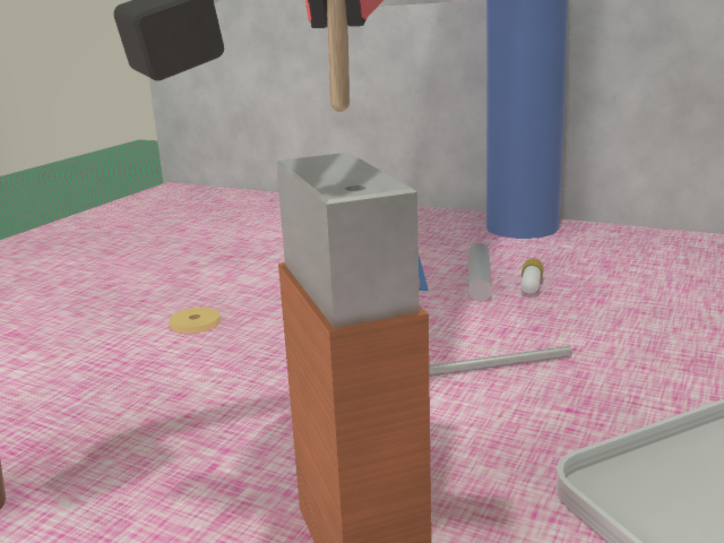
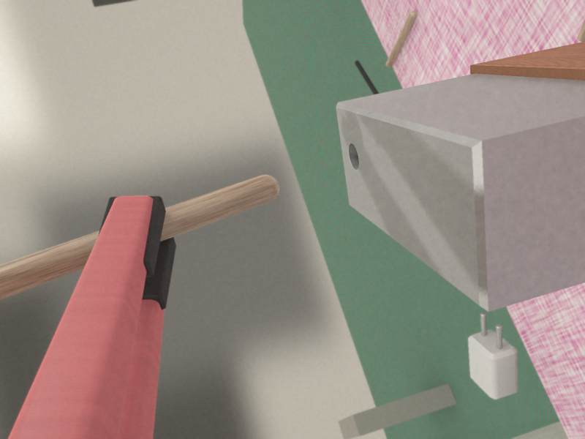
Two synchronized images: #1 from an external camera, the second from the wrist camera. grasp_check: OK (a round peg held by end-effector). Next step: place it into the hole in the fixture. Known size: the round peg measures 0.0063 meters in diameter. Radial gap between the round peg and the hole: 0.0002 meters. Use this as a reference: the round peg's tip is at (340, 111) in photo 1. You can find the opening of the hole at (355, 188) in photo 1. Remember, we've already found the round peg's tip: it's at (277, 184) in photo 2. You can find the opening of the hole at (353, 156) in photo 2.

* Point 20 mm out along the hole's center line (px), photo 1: (352, 124)
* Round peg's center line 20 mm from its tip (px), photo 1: (338, 45)
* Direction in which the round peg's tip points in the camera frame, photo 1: [0.03, 0.98, 0.20]
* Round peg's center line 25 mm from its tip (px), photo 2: (171, 221)
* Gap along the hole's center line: 22.4 mm
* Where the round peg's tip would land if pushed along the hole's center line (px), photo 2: (369, 162)
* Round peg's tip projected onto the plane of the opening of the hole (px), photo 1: (343, 181)
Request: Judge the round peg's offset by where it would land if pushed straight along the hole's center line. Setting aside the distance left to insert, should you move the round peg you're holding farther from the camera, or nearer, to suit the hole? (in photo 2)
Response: Farther
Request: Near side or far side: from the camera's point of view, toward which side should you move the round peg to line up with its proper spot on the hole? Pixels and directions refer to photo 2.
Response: Far side
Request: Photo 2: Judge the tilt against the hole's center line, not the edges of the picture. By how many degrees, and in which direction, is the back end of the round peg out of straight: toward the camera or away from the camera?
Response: 7°, toward the camera
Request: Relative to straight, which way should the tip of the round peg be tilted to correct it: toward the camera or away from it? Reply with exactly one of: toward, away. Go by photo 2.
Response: toward
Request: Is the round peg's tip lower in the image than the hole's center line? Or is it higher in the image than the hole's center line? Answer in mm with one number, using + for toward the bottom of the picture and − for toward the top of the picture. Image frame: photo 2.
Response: 2.3
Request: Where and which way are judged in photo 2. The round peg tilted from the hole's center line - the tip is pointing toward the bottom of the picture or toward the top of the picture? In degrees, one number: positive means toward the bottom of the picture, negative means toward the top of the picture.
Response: -6
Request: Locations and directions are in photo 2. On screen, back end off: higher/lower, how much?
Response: Lower, 6°
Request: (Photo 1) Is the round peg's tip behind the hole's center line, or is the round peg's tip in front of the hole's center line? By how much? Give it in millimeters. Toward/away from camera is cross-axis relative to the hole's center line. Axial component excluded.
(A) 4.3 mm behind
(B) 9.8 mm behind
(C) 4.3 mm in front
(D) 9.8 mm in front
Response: B
